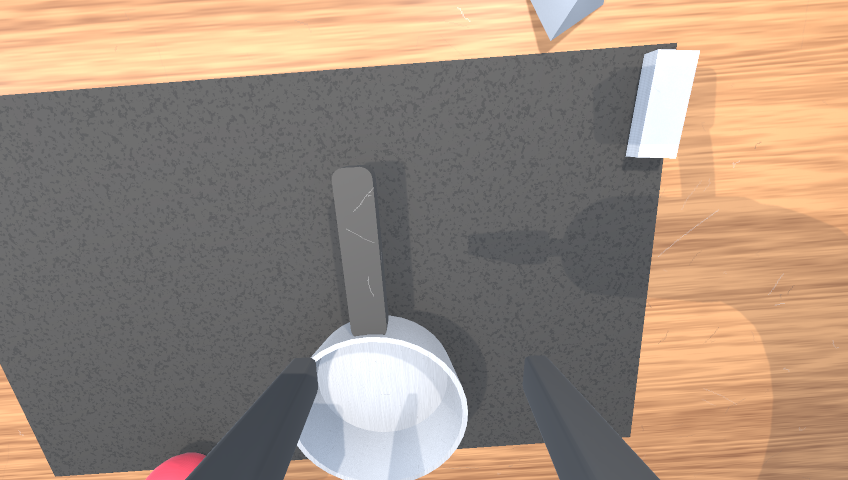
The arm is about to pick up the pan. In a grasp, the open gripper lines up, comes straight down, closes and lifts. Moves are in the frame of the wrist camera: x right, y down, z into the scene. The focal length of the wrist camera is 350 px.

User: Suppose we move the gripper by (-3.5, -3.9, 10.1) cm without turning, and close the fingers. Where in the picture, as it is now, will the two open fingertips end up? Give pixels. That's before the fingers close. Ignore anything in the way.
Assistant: (309, 241) and (414, 240)

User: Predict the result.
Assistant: It swings in the fingers, since they grip too far from its center of mass.
